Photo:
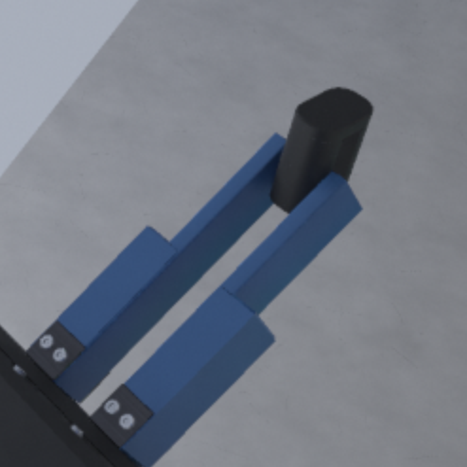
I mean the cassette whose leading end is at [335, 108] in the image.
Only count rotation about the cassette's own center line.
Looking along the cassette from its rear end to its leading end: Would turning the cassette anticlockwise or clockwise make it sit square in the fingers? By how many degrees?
7 degrees anticlockwise
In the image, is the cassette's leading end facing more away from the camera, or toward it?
Toward
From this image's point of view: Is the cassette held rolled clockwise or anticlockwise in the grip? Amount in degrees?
7 degrees anticlockwise
